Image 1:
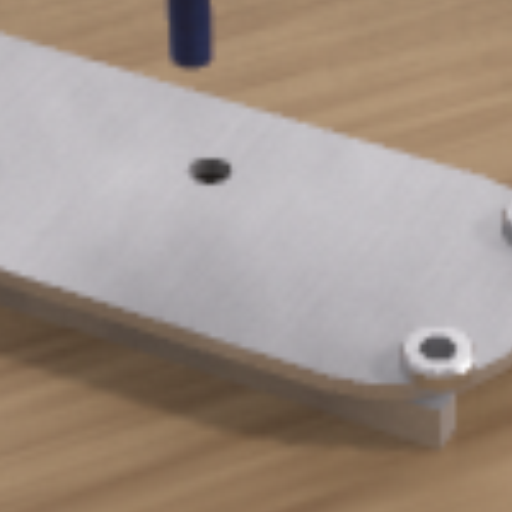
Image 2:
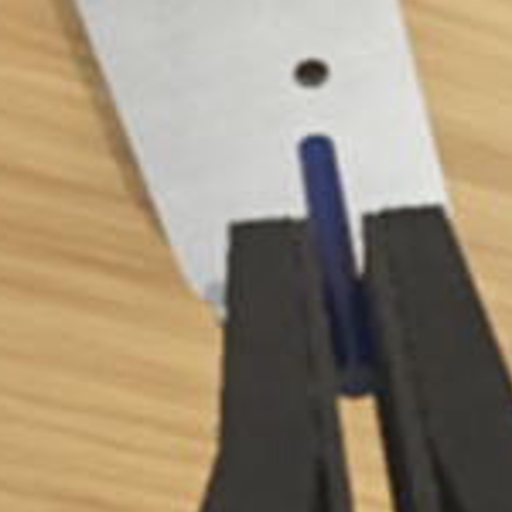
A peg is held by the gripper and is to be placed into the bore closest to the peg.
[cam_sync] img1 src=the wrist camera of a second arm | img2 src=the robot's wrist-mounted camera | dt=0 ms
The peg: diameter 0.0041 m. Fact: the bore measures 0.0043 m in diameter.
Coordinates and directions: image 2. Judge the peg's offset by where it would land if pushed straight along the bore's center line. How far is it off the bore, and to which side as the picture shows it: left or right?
0.9 mm to the left
